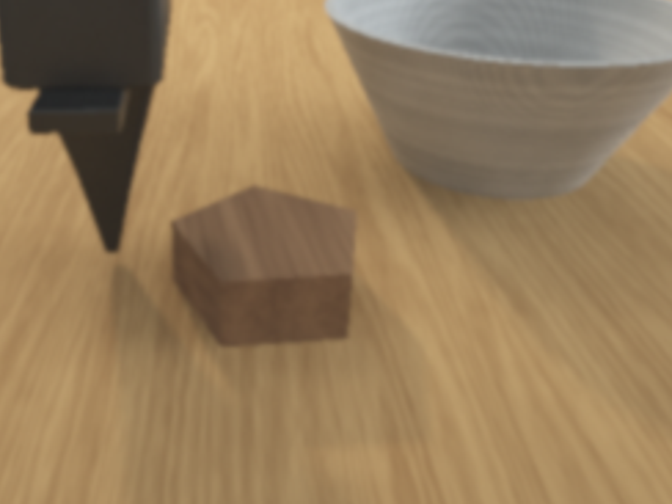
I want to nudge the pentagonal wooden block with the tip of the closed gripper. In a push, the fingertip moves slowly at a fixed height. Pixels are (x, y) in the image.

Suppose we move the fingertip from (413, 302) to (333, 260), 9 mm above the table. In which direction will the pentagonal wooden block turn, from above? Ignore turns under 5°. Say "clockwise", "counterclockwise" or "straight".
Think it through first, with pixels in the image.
In the image, it goes mostly left.
The center of mass is at (269, 262).
The push's line passes above the center of mass.
Pushing left, above the center of mass, turns it counterclockwise.
Answer: counterclockwise
